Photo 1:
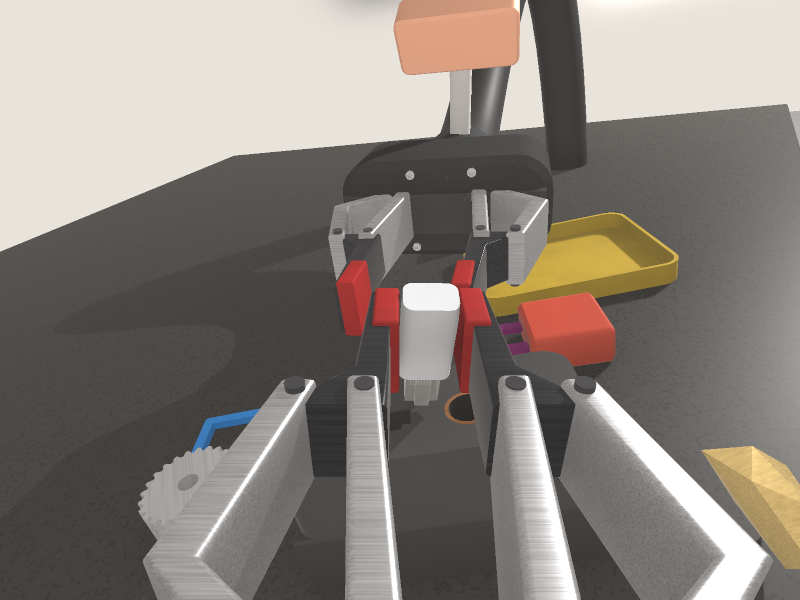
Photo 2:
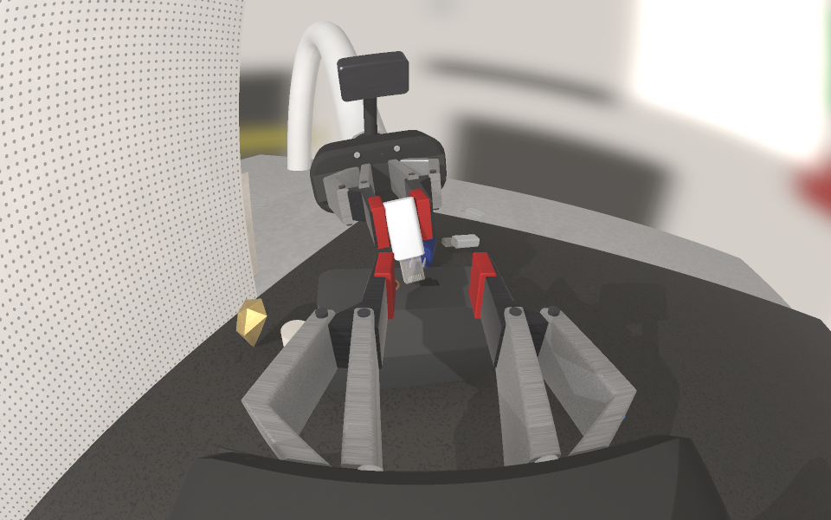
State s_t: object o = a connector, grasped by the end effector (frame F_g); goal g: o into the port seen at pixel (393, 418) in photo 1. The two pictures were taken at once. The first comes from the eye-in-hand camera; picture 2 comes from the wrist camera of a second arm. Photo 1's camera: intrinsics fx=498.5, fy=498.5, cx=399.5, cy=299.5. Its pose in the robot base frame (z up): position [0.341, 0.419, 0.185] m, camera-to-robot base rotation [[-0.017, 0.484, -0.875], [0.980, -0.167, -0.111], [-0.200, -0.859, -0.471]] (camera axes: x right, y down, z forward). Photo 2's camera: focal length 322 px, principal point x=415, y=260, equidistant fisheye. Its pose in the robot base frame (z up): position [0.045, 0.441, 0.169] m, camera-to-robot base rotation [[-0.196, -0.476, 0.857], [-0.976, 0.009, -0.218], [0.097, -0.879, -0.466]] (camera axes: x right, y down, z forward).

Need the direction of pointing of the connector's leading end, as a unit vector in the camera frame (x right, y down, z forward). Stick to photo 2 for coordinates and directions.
[0.19, 0.94, 0.27]
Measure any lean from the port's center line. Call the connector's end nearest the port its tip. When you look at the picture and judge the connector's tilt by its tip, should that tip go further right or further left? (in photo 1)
The tip should go further right.
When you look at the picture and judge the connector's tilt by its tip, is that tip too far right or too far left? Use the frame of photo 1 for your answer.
The tip is too far left.
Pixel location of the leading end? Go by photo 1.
x=420, y=393
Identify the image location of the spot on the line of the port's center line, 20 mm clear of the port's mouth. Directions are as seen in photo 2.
x=432, y=253
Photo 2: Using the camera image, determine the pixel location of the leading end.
x=414, y=280
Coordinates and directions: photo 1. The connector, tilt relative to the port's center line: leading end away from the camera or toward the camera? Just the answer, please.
Away
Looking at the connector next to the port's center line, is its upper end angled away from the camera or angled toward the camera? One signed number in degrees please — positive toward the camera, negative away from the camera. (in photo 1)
17
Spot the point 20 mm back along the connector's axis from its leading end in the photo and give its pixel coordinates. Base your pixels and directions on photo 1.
x=424, y=356
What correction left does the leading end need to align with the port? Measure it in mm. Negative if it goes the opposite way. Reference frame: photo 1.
12
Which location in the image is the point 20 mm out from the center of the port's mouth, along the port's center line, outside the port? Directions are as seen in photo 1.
x=381, y=374
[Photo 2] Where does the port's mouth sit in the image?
x=428, y=282
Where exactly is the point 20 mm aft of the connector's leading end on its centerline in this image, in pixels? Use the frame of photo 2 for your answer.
x=407, y=247
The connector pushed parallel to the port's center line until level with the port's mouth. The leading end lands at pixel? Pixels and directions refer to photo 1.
x=422, y=404
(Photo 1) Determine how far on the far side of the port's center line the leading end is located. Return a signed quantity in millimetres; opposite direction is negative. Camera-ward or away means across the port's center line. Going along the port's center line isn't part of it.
3
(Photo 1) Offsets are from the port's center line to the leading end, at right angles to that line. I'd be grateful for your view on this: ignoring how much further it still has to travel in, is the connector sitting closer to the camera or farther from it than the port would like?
farther
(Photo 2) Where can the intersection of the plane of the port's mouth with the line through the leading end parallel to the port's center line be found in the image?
x=413, y=287
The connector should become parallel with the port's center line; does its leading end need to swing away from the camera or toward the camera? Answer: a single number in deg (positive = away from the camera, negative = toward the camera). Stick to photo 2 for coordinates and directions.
11
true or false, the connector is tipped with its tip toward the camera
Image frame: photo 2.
true
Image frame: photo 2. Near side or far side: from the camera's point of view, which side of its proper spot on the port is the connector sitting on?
Near side
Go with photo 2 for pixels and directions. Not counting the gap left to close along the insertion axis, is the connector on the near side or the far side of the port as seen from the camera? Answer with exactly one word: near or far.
near
